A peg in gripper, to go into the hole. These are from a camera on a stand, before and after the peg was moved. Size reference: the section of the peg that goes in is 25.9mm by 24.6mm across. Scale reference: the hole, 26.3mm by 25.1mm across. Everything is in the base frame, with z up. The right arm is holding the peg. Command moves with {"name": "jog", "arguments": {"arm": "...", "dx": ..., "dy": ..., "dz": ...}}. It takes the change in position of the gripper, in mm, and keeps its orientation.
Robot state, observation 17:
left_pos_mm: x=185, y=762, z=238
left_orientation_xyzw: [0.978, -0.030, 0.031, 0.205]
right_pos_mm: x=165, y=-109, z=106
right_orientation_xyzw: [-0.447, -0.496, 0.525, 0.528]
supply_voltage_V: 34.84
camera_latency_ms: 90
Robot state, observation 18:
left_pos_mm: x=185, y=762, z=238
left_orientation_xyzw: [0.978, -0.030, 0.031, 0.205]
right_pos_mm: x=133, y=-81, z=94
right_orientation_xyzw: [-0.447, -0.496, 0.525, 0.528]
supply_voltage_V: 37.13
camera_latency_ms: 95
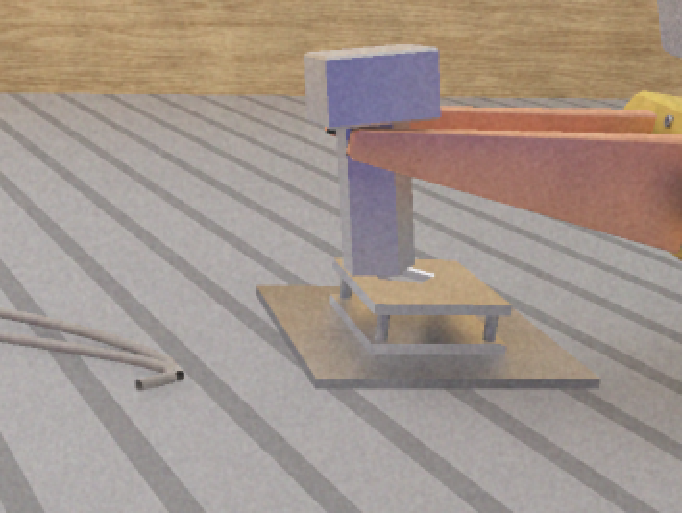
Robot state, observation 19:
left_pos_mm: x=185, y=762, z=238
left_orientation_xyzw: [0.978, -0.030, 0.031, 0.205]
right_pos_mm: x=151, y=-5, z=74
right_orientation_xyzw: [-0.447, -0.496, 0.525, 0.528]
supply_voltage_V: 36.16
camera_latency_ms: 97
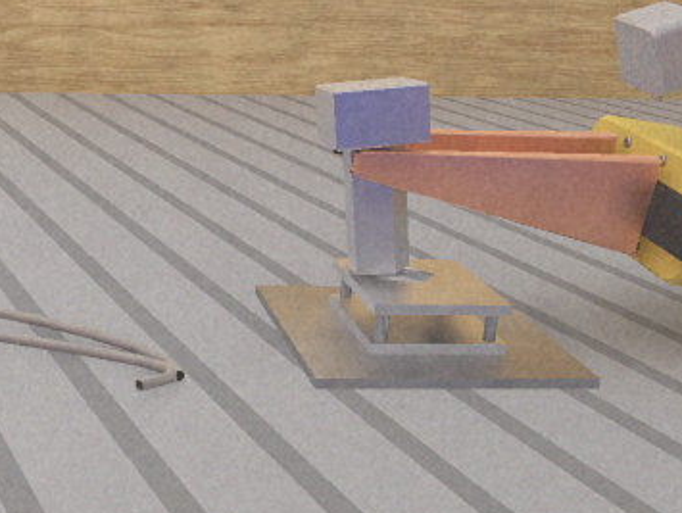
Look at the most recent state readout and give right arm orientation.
[-0.447, -0.496, 0.525, 0.528]
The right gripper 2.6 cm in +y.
{"name": "jog", "arguments": {"arm": "right", "dx": 0, "dy": 26, "dz": 0}}
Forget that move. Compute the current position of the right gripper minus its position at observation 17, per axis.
x=-14, y=104, z=-32
